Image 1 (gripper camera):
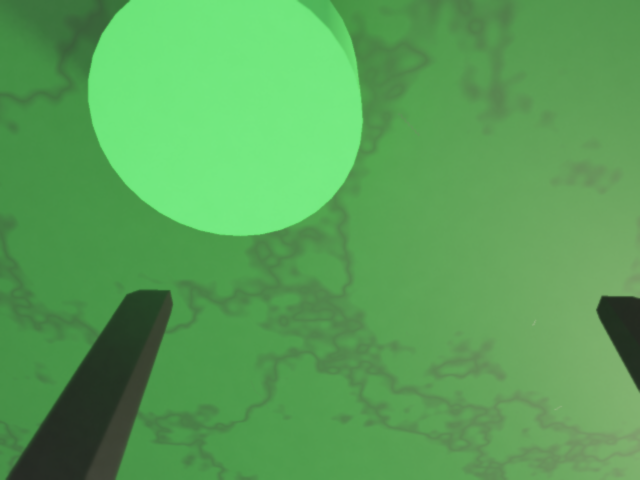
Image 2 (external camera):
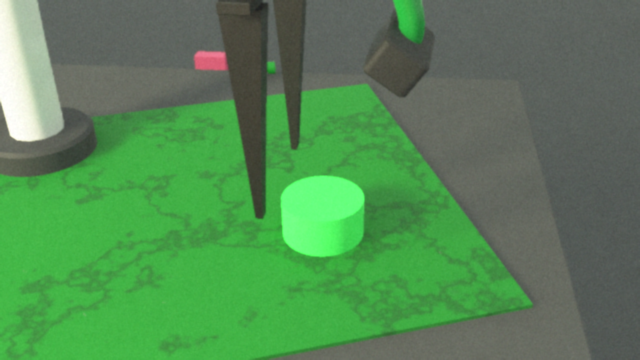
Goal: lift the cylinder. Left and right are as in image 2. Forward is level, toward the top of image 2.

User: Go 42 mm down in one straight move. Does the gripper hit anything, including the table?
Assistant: Yes.
